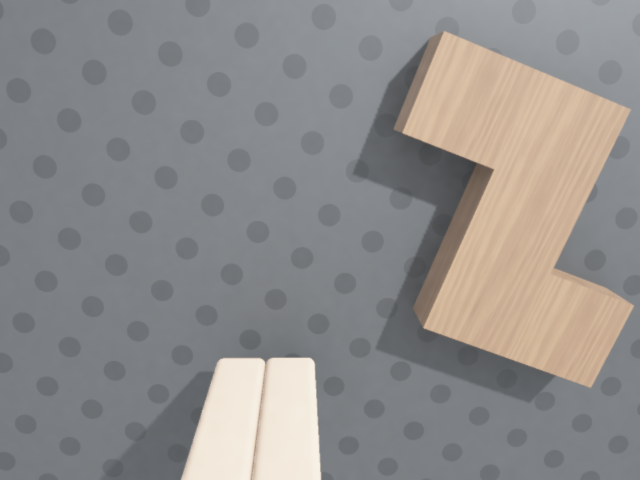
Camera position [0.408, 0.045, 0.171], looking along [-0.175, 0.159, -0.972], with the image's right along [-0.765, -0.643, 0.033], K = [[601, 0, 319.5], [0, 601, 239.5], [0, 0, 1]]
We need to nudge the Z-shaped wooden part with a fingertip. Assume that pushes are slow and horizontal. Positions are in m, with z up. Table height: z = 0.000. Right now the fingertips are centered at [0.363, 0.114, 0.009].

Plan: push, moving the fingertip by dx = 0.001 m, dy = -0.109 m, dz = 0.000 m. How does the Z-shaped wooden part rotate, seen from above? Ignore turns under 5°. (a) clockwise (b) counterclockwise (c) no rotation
a

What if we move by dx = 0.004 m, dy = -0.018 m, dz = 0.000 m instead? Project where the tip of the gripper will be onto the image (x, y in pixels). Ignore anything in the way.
[294, 327]
